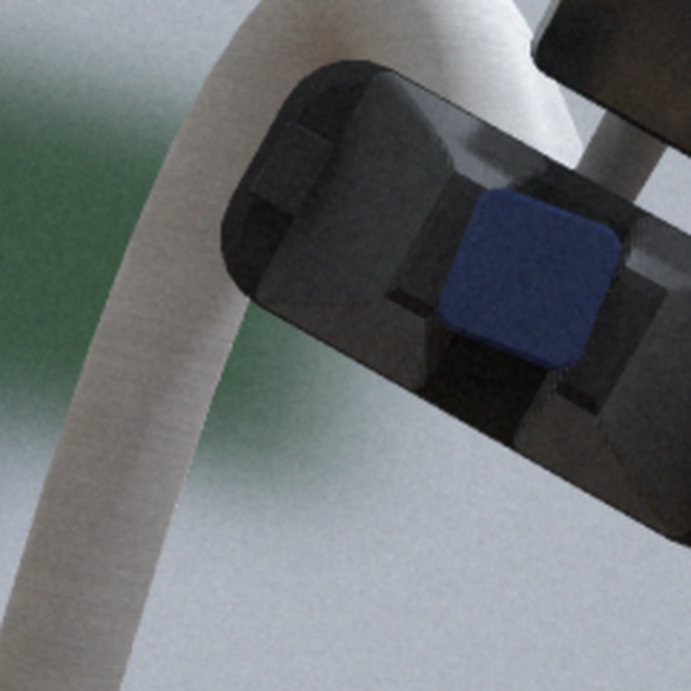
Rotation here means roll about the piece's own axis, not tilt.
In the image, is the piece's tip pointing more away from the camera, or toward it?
Toward
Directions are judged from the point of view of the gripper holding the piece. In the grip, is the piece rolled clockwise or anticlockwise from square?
Clockwise
